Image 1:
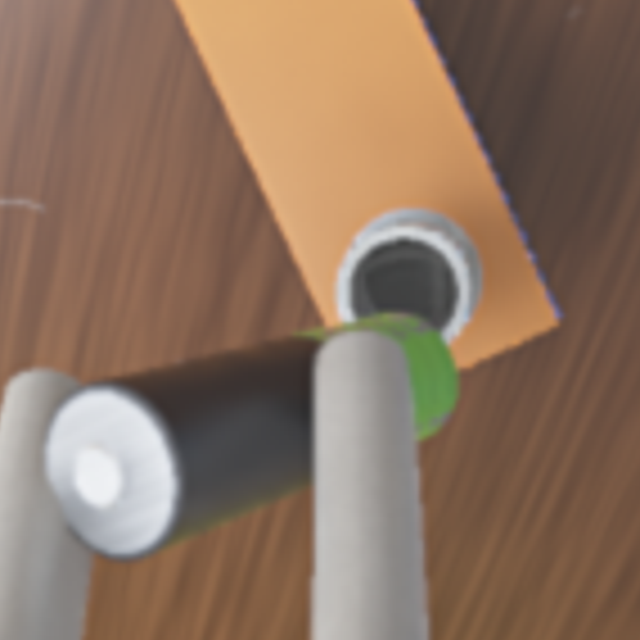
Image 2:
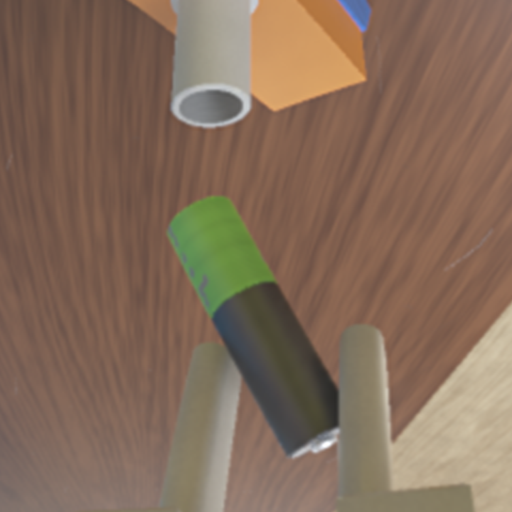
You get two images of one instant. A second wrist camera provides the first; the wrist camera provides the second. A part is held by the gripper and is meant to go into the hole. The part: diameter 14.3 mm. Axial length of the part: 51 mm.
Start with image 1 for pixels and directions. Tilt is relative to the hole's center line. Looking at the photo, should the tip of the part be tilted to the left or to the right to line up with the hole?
To the left.
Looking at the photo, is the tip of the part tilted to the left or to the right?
To the right.
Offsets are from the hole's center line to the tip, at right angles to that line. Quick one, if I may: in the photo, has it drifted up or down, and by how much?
Down, 7 mm
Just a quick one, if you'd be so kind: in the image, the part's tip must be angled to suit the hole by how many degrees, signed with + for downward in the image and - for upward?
+2°
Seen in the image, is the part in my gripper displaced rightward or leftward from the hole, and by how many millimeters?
Rightward, 1 mm
